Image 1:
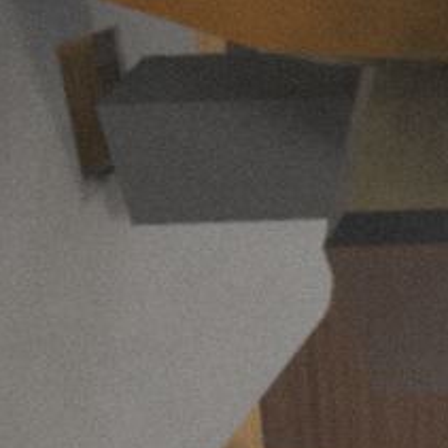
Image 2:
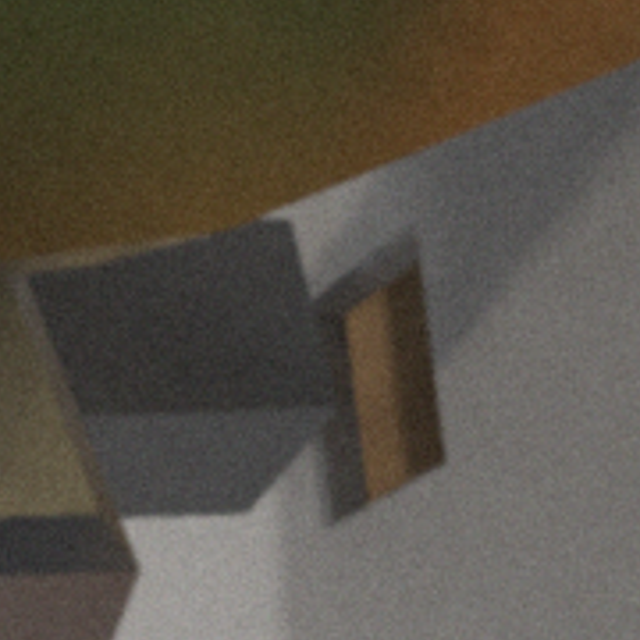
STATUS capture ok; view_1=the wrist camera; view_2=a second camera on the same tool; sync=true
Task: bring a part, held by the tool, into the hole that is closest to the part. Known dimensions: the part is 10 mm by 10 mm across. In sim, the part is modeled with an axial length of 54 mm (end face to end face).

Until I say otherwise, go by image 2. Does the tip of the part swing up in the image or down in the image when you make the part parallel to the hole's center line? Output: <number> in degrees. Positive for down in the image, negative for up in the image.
0
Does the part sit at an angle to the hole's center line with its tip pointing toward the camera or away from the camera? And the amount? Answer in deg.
0°
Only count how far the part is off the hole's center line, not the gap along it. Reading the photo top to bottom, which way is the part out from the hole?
Toward the top
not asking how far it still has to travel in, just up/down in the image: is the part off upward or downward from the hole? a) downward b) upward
b
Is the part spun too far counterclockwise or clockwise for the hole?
Counterclockwise
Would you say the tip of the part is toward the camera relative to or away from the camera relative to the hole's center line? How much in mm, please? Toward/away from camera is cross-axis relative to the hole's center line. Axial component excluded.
3 mm away
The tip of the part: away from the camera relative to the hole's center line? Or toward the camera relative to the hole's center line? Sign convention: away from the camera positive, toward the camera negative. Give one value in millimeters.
3
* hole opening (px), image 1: [101, 102]
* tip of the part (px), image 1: [138, 139]
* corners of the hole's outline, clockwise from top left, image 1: [57, 45], [117, 27], [140, 152], [85, 182]
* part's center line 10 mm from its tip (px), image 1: [264, 135]
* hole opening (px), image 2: [366, 383]
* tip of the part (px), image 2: [268, 370]
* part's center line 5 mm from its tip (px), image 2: [162, 373]
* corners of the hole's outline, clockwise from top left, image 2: [301, 315], [411, 229], [441, 459], [325, 523]
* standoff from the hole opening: 3 mm
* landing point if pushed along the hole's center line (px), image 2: [334, 368]
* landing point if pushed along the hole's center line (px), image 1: [99, 140]
